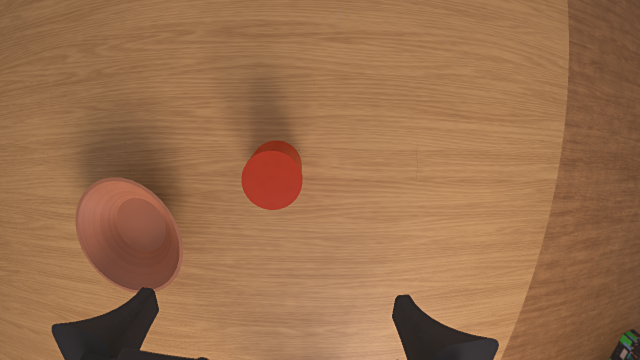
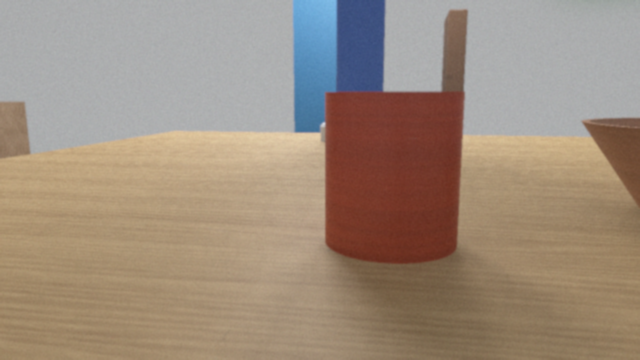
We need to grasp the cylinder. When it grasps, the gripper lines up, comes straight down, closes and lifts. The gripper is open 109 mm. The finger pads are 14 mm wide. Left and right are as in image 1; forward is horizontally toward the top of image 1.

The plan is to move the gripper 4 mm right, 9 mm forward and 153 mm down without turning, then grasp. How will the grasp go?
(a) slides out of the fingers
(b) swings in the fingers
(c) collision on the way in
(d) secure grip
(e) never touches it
d
